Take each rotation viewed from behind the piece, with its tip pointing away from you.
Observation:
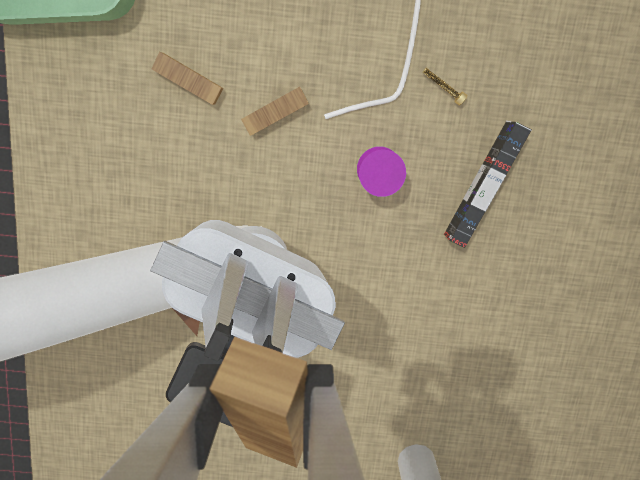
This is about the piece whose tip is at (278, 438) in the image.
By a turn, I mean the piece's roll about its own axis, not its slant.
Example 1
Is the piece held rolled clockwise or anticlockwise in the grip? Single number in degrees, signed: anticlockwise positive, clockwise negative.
-20

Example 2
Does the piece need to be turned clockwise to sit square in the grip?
no
